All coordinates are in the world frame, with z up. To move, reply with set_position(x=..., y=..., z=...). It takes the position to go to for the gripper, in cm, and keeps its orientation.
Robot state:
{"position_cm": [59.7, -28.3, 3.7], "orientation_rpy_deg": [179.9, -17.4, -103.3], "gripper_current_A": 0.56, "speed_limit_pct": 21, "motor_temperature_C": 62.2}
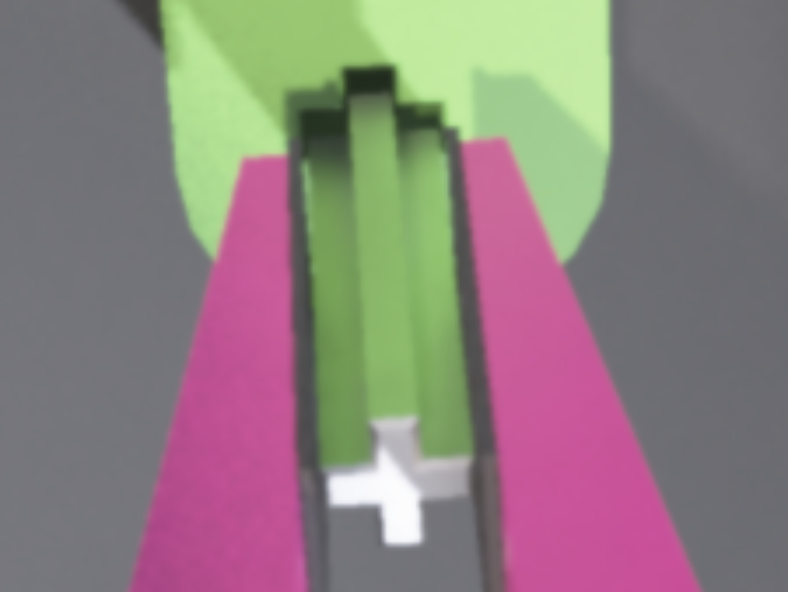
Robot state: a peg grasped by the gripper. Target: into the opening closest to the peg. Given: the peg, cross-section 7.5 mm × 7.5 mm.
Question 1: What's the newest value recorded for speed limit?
21%
